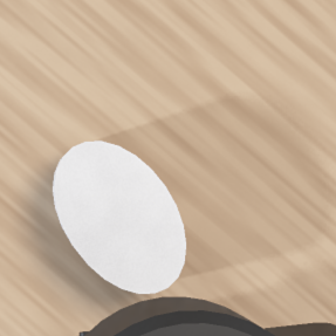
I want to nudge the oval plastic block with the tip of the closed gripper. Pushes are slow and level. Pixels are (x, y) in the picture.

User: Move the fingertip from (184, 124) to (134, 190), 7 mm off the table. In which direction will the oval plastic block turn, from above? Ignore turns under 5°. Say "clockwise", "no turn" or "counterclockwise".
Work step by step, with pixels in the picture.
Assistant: In the picture, it goes mostly down.
The center of mass is at (117, 216).
The push's line passes through the center of mass.
Pushing down, through the center of mass, slides it with almost no turn.
Answer: no turn
